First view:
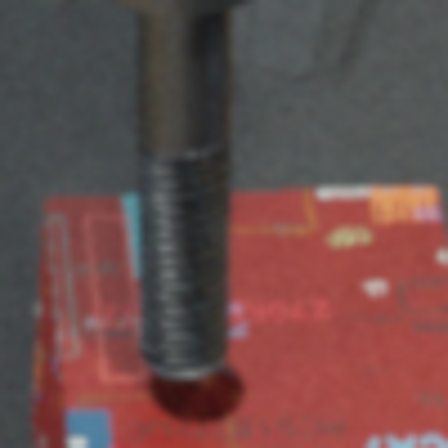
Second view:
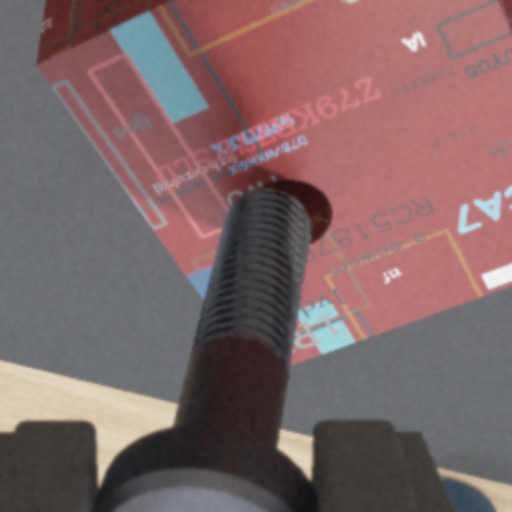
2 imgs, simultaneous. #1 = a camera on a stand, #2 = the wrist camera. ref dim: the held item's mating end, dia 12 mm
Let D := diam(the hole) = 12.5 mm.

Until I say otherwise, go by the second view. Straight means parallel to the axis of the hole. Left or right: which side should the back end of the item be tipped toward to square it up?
Right
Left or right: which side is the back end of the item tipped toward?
Left
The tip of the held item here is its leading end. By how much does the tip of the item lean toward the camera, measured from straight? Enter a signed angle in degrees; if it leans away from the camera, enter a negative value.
-10°
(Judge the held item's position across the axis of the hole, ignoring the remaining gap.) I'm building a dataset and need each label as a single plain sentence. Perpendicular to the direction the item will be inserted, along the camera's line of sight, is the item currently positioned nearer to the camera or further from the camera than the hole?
It is positioned nearer to the camera.
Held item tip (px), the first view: (184, 353)
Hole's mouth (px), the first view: (197, 388)
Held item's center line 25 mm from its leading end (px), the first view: (184, 191)
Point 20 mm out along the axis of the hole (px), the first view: (208, 281)
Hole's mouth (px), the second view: (286, 216)
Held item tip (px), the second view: (268, 225)
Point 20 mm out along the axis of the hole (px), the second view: (292, 317)
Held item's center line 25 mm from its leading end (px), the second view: (246, 332)
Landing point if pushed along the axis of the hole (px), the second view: (267, 207)
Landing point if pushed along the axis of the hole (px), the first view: (182, 374)
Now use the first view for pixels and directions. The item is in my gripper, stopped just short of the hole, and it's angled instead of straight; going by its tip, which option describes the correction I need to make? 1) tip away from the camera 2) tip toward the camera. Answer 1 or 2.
1
